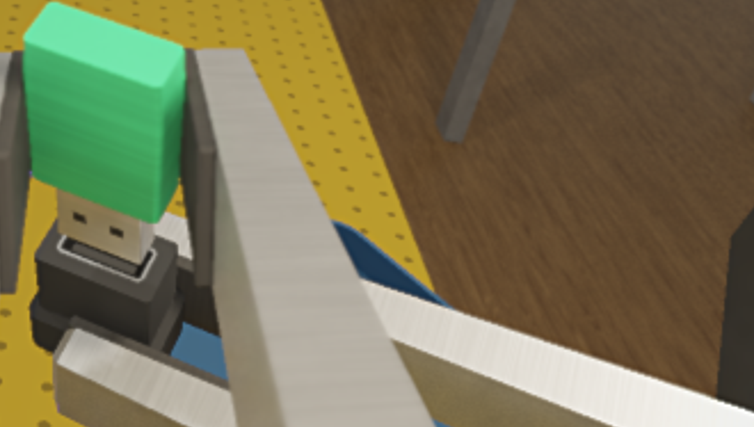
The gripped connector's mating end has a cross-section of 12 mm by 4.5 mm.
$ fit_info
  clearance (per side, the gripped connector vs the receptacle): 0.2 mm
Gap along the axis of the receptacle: 9 mm
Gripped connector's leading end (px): (106, 236)
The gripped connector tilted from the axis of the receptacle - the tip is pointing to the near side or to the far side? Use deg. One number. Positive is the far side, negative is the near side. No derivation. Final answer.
0.1
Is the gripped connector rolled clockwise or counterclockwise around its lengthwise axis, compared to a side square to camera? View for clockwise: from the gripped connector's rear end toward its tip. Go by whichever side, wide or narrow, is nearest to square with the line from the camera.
Clockwise
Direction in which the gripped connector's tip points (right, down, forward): [-0.08, 0.69, 0.72]
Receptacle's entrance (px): (106, 250)
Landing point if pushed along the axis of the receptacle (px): (106, 272)
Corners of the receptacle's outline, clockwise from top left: (75, 221), (154, 252), (139, 280), (59, 248)
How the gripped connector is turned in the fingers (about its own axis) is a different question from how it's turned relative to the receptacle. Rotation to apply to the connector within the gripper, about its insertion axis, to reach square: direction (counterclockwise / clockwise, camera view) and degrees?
counterclockwise, 26.8°
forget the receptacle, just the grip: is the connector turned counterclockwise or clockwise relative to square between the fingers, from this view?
clockwise
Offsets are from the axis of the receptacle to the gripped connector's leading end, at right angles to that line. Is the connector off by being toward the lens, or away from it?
Toward the lens, 4 mm.
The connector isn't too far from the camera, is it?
No, it isn't.
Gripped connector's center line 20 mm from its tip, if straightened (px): (104, 142)
